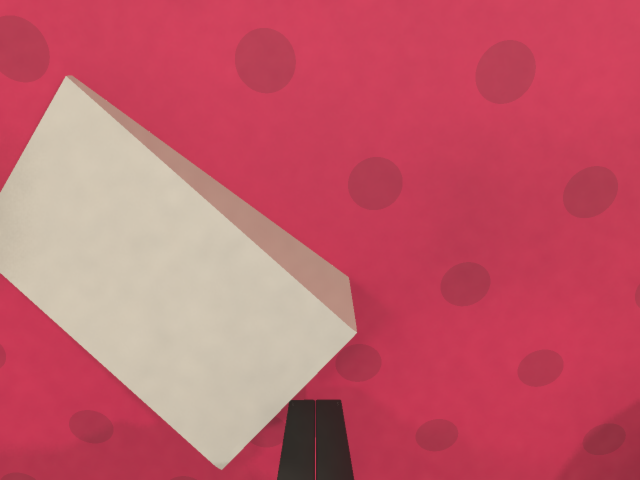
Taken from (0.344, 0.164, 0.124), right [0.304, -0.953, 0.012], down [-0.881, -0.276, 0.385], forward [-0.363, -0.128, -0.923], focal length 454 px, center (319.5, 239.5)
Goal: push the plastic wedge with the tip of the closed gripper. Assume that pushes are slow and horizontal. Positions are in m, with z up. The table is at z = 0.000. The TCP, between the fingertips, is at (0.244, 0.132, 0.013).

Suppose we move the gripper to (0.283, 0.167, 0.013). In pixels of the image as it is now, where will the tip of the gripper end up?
(234, 277)

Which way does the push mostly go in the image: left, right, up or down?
up

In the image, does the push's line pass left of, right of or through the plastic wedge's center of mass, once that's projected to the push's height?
Right of it

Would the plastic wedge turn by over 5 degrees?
Yes
